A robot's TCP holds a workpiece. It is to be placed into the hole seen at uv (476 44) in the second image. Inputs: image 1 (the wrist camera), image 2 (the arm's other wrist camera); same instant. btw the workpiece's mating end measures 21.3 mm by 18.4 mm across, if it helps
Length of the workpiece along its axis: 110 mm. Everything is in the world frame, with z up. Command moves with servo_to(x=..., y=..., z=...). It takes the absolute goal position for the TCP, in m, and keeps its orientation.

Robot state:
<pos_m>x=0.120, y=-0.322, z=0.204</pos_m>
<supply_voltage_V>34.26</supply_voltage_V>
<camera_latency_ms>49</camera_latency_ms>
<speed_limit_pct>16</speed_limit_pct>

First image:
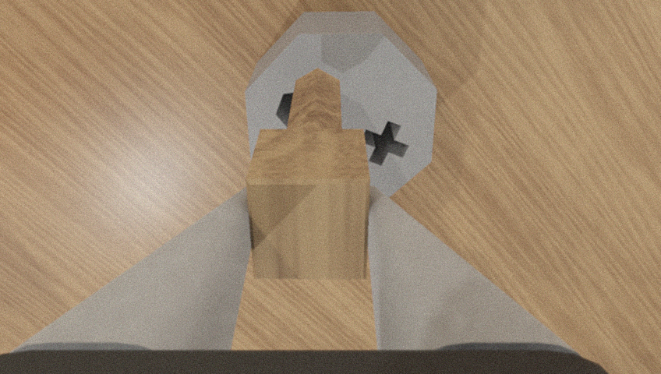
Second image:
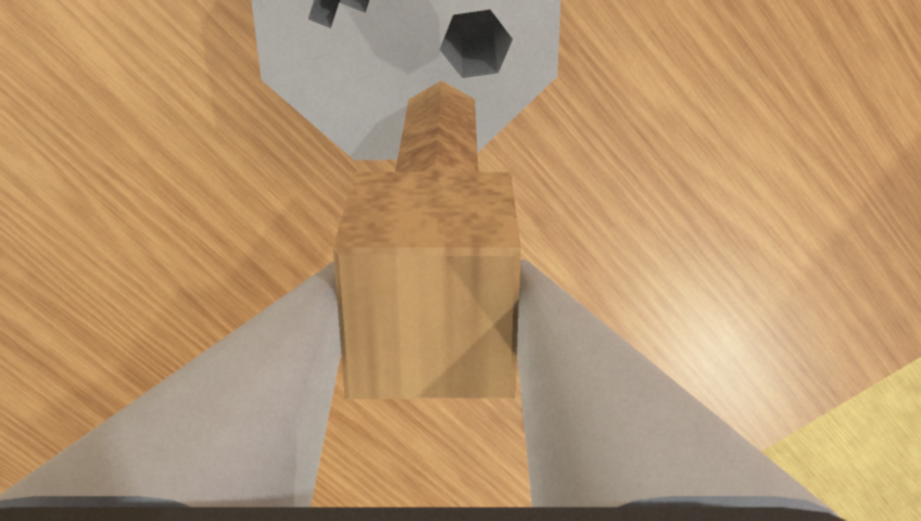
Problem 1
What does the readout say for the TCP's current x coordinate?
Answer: 0.120

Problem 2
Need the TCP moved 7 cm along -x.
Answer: servo_to(x=0.050, y=-0.322, z=0.204)
